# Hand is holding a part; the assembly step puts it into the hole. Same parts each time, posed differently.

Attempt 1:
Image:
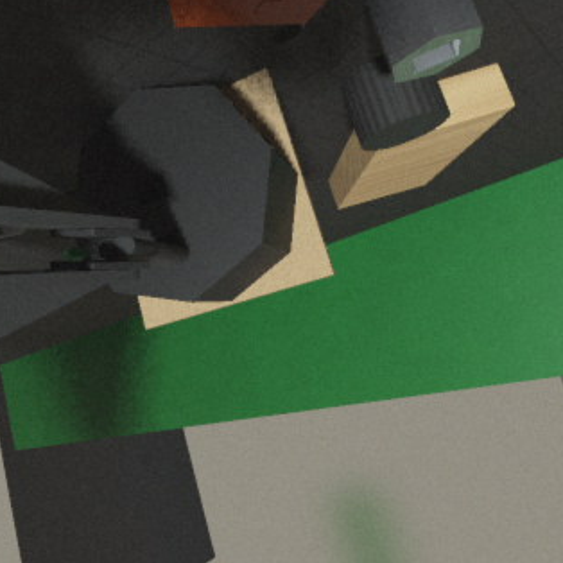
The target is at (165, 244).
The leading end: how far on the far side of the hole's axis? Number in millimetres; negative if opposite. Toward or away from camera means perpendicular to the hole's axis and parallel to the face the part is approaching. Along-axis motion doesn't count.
-4.8

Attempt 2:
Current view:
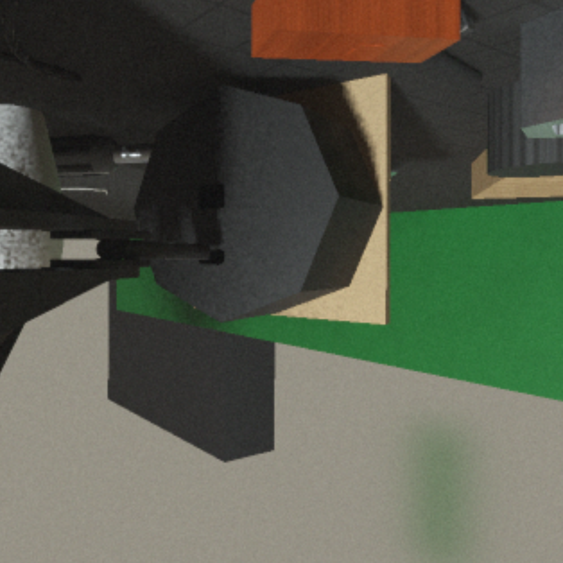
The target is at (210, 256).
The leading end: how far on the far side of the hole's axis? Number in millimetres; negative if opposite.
-0.5

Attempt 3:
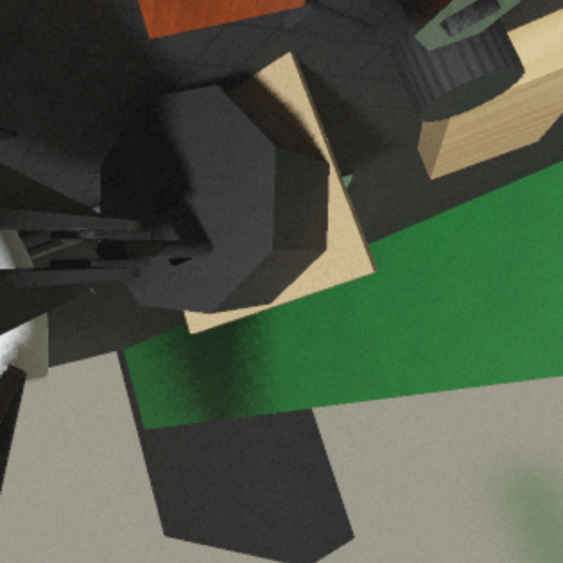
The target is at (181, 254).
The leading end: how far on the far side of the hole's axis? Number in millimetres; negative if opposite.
-6.9
